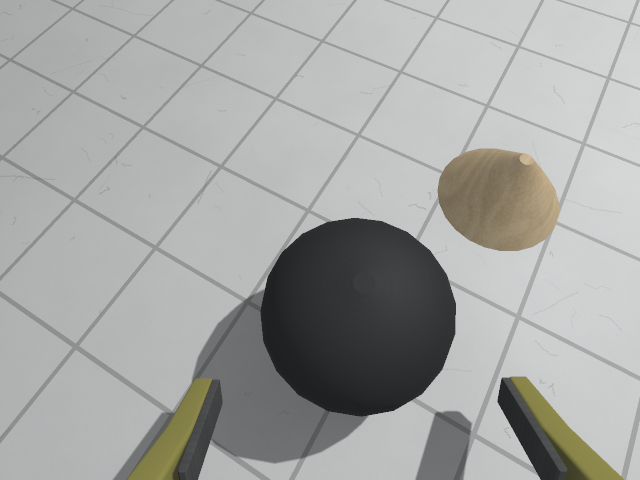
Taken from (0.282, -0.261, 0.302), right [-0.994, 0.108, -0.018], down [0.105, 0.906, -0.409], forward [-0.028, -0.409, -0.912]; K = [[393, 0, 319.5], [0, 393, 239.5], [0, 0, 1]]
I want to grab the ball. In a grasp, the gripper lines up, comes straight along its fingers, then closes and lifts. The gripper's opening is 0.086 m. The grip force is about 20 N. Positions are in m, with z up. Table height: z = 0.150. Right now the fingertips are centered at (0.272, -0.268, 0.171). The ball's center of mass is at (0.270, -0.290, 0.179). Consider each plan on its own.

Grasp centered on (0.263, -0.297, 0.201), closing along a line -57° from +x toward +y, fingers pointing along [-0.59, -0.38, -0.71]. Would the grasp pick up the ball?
No

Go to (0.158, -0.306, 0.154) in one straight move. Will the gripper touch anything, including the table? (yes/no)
yes

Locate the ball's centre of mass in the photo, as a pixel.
(356, 312)

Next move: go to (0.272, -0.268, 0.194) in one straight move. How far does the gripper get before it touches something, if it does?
All the way

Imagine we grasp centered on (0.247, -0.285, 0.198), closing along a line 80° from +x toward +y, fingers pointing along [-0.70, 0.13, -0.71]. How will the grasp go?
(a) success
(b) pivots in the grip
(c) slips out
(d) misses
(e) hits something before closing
c

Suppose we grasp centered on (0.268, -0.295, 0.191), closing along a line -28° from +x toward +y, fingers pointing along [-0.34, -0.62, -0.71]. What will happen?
It's held firmly, and lifts cleanly.

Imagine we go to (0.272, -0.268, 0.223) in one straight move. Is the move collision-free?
Yes

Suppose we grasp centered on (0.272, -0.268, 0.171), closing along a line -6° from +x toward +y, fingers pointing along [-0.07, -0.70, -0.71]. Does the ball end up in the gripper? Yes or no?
No

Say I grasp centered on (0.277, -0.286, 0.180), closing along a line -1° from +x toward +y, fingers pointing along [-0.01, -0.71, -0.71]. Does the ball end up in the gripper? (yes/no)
yes

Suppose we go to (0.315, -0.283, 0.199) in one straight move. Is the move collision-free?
No.
